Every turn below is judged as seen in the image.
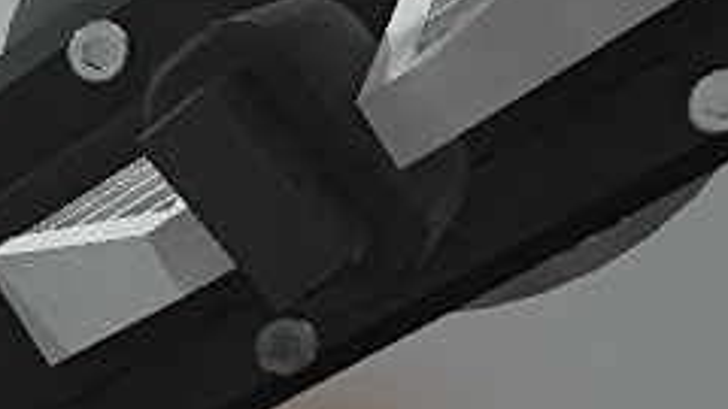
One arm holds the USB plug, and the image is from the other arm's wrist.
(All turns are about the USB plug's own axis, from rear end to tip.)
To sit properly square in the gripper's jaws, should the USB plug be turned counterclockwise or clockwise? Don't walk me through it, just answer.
Clockwise
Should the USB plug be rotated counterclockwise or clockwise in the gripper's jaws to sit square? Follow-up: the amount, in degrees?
7.2° clockwise
